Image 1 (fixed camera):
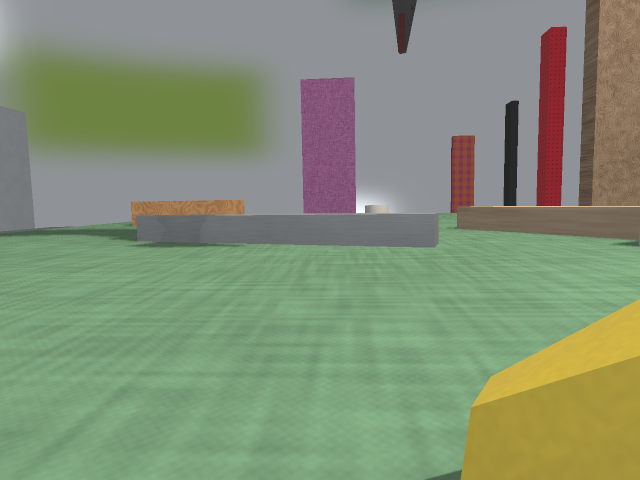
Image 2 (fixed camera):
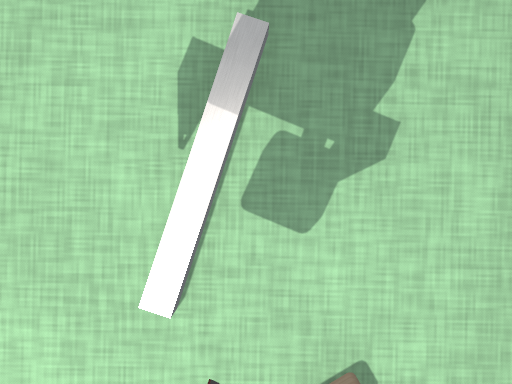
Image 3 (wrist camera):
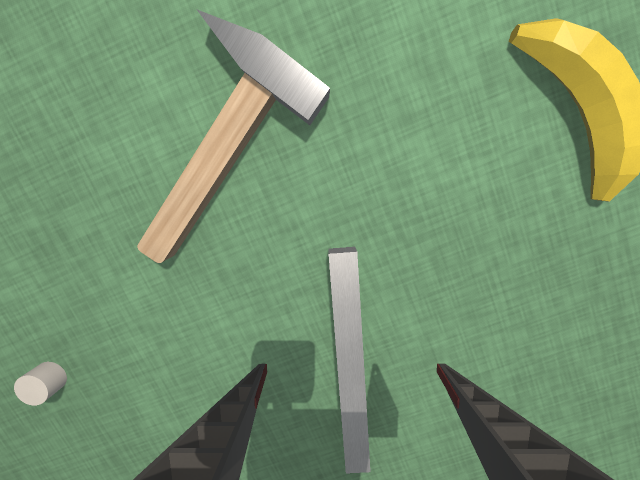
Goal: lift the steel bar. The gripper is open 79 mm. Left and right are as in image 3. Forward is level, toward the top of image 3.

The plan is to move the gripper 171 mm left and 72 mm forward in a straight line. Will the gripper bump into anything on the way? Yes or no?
No
